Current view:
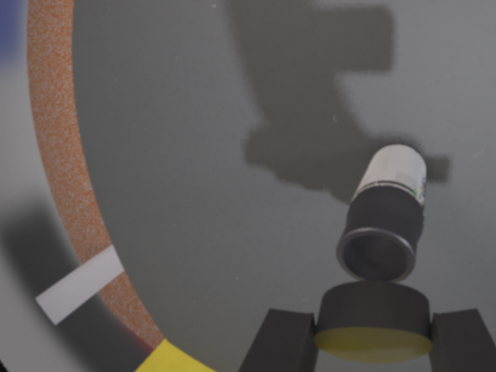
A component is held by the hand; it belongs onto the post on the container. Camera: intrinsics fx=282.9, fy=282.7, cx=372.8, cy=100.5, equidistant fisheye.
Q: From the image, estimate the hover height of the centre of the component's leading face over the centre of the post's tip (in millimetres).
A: 19.2 mm
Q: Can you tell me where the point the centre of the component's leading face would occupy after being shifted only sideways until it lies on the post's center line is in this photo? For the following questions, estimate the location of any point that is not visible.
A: (364, 295)
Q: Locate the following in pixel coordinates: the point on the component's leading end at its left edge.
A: (321, 299)
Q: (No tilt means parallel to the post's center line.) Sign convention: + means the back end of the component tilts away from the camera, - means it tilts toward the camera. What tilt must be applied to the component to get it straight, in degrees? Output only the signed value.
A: -8.4
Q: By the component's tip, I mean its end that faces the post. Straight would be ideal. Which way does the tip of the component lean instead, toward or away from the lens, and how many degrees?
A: Toward the lens, 8.4°
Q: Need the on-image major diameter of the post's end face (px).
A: 78 px
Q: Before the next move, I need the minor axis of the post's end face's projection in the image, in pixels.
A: 54 px
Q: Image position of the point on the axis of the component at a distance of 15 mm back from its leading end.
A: (372, 344)
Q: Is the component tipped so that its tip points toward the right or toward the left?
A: Its tip points toward the left.
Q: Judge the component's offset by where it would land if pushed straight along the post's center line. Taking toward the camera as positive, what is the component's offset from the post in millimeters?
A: -5.4 mm
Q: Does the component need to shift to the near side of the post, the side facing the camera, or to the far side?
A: near
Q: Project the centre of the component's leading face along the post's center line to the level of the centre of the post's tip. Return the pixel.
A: (383, 271)
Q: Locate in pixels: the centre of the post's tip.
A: (374, 260)
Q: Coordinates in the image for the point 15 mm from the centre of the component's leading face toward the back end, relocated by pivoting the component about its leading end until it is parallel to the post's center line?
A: (366, 340)
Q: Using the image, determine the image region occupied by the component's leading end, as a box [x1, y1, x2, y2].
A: [322, 280, 429, 327]
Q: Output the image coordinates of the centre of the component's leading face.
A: (375, 307)
